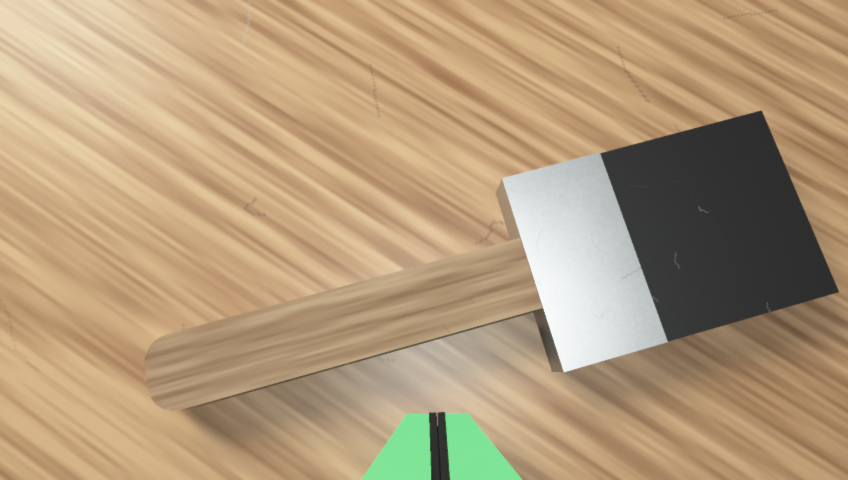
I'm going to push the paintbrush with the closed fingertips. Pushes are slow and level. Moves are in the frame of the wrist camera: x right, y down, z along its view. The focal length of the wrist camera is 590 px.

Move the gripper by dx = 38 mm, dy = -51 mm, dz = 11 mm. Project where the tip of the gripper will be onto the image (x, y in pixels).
(583, 214)

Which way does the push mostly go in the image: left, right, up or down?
up

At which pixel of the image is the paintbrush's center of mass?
(545, 271)

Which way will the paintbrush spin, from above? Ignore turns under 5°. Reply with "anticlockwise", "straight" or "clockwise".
straight

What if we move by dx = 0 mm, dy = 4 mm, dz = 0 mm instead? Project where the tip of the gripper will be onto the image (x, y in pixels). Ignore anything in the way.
(436, 442)

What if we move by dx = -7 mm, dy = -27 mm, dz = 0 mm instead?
(408, 314)
